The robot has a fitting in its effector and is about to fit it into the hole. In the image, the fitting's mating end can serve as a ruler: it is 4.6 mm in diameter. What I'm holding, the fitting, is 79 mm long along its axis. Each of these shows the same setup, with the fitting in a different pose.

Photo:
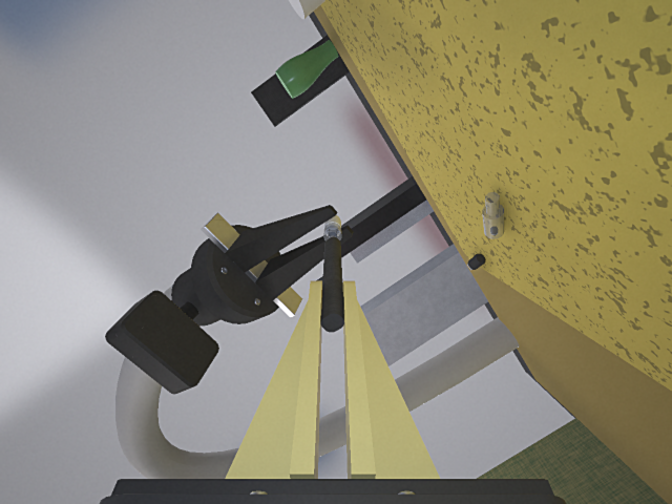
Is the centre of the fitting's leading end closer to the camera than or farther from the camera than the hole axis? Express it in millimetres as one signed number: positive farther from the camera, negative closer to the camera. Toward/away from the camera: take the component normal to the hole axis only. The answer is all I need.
0
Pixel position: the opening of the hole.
(332, 236)

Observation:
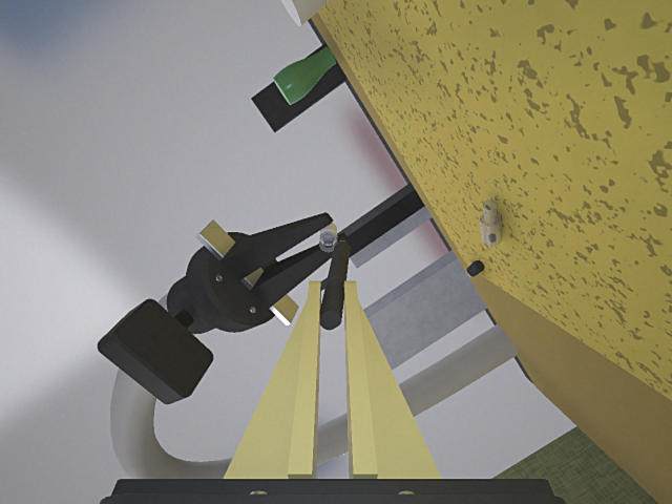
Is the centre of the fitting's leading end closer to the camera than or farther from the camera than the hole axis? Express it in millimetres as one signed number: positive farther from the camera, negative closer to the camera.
0
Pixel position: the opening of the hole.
(328, 243)

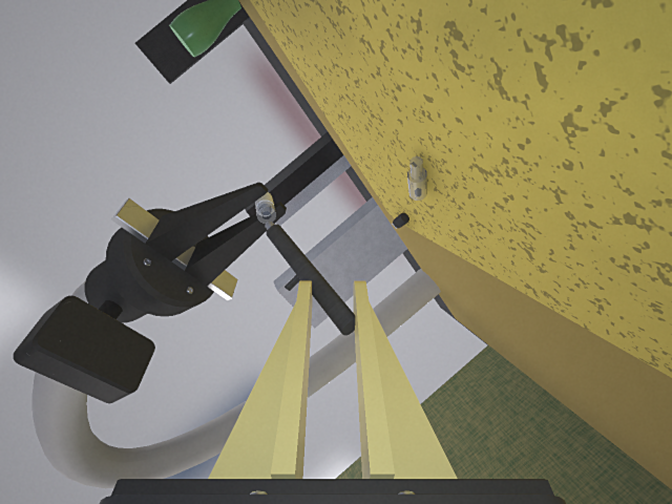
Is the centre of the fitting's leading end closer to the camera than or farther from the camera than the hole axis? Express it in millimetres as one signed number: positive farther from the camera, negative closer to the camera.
0
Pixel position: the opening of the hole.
(266, 215)

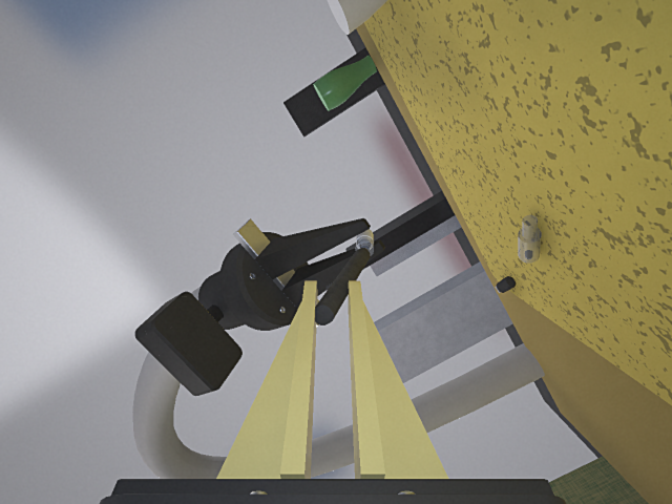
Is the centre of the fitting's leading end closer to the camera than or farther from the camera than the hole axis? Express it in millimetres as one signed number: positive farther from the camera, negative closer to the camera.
0
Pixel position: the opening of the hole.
(364, 249)

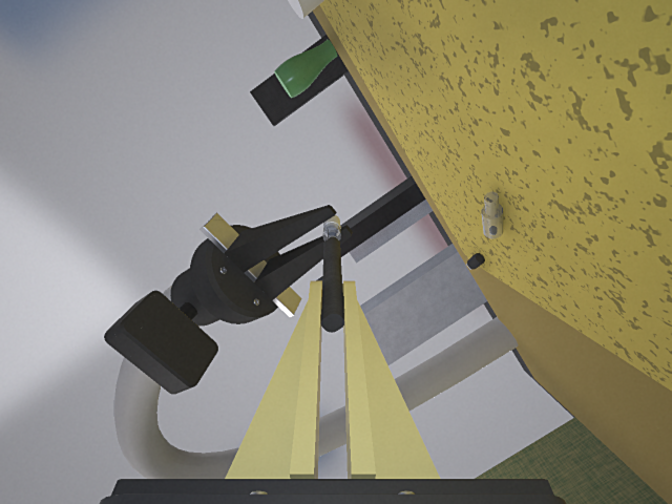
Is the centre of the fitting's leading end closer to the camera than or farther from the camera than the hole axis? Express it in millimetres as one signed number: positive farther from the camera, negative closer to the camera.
0
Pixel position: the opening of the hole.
(331, 235)

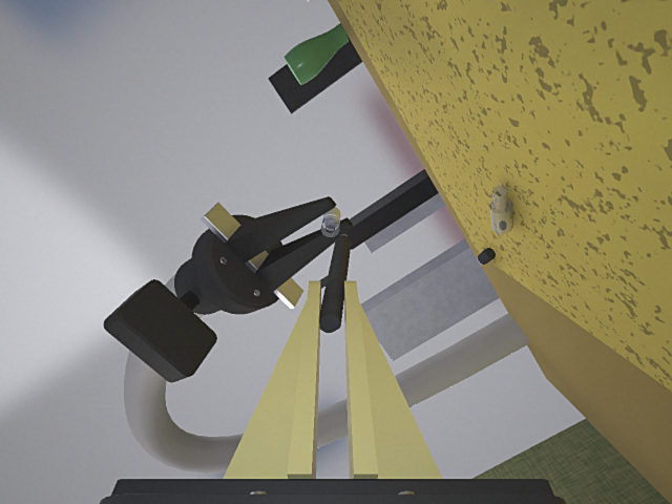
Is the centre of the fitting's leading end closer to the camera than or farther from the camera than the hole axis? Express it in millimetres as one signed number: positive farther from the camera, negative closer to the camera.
4
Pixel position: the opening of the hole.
(330, 228)

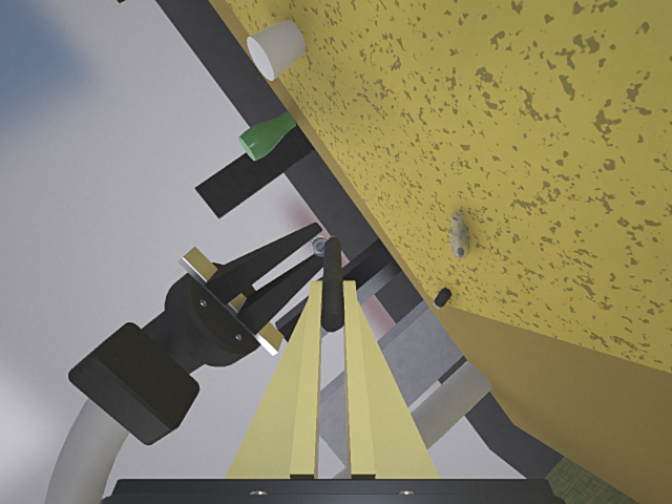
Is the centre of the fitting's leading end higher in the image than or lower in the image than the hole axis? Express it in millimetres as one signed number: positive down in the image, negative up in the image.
-7
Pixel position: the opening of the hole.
(321, 248)

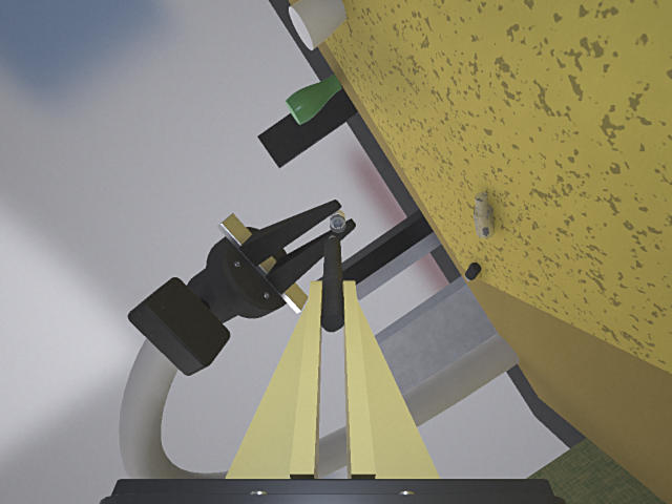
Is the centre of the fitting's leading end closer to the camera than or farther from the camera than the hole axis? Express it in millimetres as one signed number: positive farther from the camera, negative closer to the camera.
0
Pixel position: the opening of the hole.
(337, 225)
